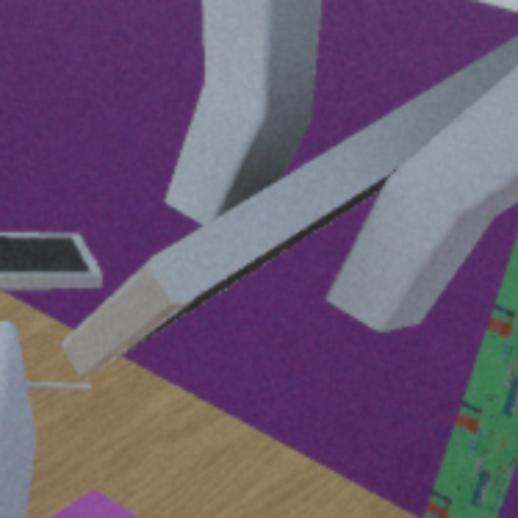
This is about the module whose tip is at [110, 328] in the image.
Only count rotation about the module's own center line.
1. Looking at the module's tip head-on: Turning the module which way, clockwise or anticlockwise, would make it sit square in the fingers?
Anticlockwise

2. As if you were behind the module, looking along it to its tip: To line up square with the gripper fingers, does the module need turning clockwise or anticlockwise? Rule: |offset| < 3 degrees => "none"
Clockwise
